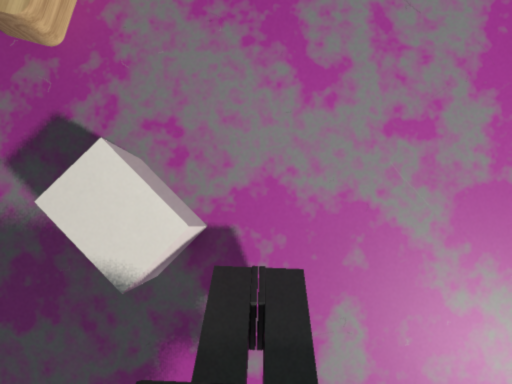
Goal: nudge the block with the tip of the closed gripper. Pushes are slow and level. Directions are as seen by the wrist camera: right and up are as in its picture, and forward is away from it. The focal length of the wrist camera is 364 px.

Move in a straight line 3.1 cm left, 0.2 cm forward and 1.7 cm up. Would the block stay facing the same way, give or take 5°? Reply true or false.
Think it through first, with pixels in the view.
The push goes from (258, 288) to (165, 235).
In the view, it goes mostly left.
The center of mass is at (132, 215).
The push's line passes through the center of mass.
Pushing left, through the center of mass, slides it with almost no turn.
Answer: true
